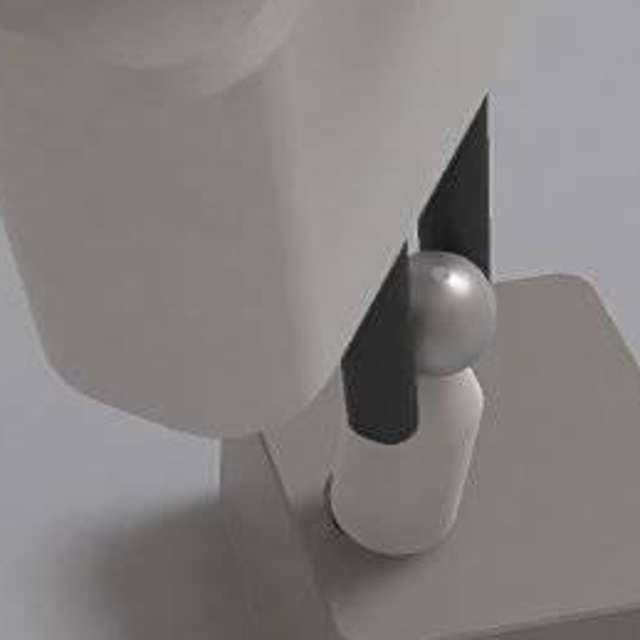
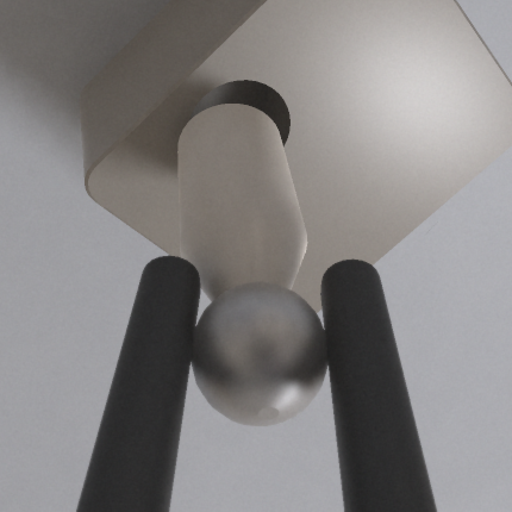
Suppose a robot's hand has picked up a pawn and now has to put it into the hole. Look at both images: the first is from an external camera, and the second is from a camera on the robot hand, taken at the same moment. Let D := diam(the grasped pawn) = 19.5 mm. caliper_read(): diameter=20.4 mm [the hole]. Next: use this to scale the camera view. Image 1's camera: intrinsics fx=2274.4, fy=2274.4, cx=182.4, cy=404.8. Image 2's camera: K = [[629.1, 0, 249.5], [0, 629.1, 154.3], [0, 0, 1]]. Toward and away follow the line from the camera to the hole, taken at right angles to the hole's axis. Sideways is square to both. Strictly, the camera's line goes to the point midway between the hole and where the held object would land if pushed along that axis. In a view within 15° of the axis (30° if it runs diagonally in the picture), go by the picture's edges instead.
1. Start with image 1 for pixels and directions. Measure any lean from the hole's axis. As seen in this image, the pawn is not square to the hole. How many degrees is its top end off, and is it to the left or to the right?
3 degrees, to the right

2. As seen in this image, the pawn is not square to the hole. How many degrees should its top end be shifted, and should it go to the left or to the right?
3 degrees, to the left

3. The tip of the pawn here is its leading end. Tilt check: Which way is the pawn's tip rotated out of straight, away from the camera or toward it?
The tip is rotated 10° away from the camera.

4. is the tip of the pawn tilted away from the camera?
yes

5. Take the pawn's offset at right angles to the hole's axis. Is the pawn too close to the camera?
Yes.
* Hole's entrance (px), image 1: (387, 500)
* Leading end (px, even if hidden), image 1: (393, 502)
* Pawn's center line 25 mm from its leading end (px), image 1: (413, 407)
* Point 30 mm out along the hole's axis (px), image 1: (402, 357)
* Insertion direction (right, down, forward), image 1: [-0.01, 0.73, 0.69]
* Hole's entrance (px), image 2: (239, 130)
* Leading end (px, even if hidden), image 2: (229, 147)
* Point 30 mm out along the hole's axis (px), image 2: (288, 214)
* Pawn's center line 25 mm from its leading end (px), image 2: (242, 236)
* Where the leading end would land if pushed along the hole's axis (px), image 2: (226, 140)
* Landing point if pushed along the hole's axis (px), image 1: (391, 515)
